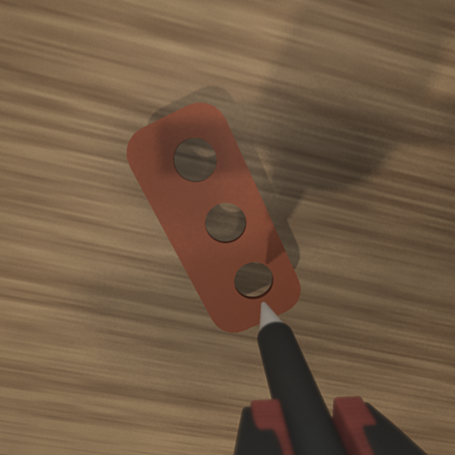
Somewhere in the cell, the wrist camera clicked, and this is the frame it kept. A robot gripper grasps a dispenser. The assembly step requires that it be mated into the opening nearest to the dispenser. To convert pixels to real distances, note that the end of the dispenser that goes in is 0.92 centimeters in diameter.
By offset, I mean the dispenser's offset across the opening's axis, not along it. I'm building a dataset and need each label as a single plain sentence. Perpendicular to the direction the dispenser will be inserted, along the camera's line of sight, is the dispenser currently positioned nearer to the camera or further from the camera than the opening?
It is positioned further from the camera.
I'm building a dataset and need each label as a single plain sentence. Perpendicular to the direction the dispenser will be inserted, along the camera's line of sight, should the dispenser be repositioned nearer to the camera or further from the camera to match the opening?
It should be repositioned nearer to the camera.
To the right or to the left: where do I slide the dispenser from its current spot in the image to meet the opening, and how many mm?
To the left, 0.6 mm
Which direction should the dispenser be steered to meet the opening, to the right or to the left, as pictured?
It should be steered to the left.
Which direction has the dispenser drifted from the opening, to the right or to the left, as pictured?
It has drifted to the right.
